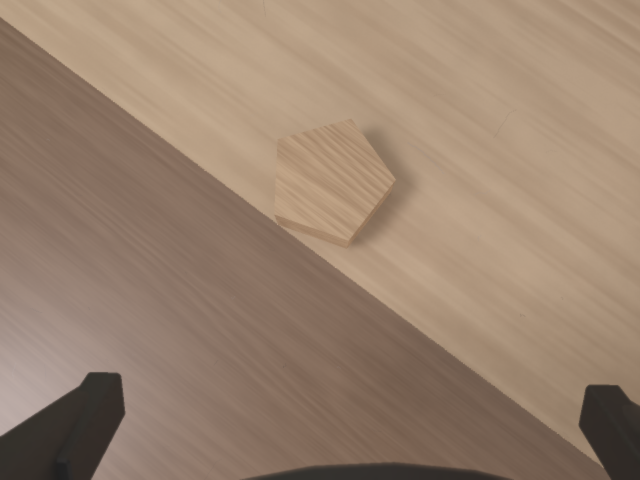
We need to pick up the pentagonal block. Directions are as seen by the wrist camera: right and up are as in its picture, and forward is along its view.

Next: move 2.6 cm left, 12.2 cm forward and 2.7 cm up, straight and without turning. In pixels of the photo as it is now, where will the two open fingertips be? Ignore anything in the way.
(155, 253) and (389, 258)

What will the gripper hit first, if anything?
The table
